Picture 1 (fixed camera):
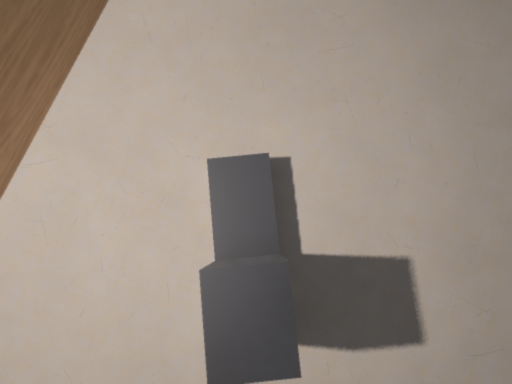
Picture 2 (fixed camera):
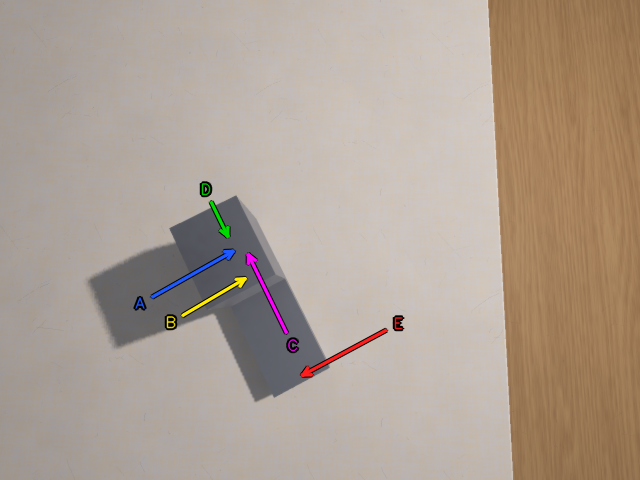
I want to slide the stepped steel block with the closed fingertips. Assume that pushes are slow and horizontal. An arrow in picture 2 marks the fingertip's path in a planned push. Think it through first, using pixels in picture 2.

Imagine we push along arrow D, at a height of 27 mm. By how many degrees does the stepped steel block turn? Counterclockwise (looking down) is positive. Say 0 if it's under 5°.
Center of mass: (245, 274)
Path: (211, 202) to (227, 236)
The line of the push goes through the center of mass.
That leaves almost no lever to turn it.
Answer: 0
